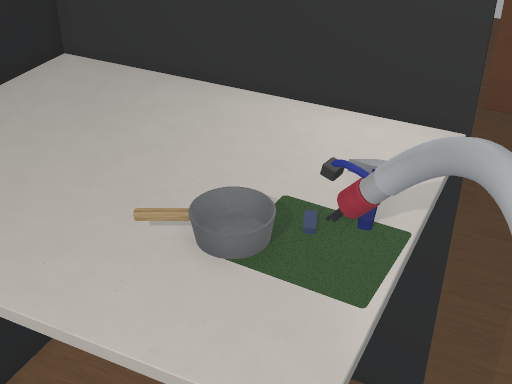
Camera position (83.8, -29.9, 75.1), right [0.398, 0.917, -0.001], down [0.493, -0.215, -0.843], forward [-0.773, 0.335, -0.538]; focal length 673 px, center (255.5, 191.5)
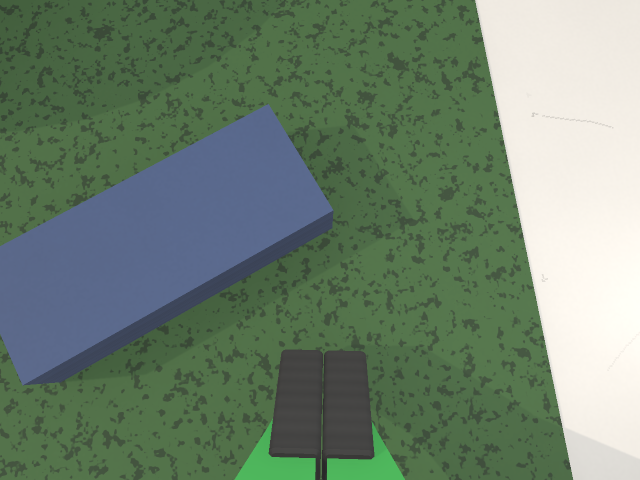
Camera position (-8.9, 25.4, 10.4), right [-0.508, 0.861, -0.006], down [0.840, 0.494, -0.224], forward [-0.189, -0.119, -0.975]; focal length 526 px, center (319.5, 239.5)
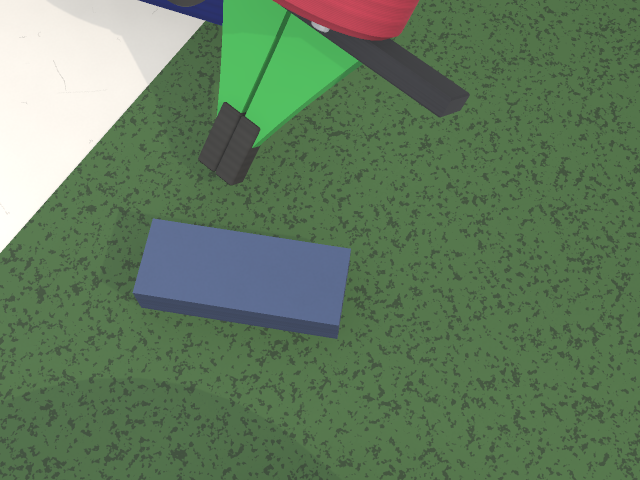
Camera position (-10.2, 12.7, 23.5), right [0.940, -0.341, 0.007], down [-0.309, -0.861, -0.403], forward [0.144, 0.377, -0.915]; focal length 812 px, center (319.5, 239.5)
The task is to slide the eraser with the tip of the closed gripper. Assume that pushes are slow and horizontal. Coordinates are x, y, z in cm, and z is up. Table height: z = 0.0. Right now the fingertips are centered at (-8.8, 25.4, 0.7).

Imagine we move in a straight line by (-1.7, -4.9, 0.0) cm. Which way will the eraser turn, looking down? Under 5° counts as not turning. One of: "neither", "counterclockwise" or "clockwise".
counterclockwise

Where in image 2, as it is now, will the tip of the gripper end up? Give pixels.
(151, 155)

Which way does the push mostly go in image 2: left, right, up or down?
up

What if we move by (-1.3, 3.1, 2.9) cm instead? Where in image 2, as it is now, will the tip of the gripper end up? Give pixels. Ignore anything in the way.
(596, 407)

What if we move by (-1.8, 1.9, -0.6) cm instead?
(454, 334)
